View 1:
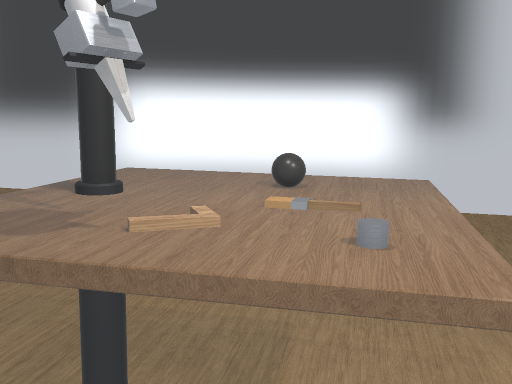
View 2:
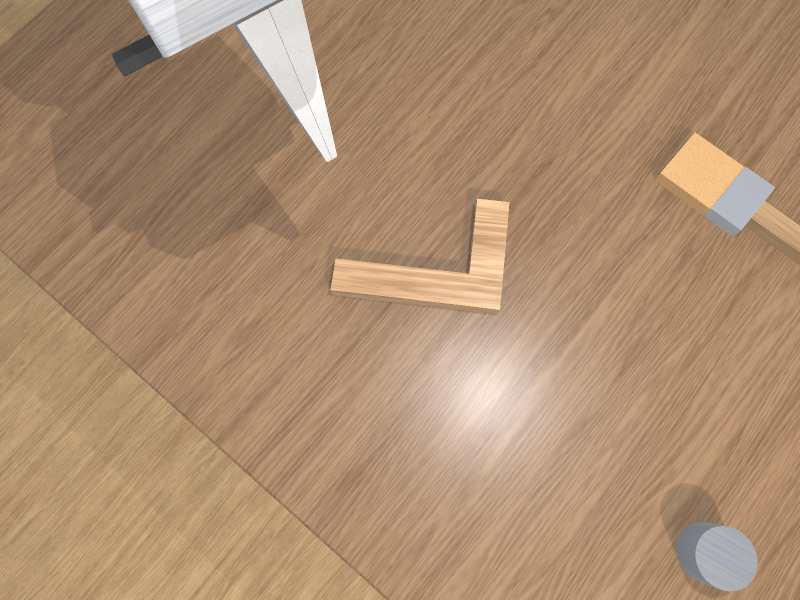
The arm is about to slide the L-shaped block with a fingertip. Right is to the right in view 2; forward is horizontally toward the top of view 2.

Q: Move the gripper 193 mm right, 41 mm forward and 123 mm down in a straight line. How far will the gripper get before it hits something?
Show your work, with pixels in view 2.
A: Path of the gripper's tip: [329, 157] to [613, 184]
Height above the table: 142 mm to 19 mm
Nothing is in the way.
Answer: All the way
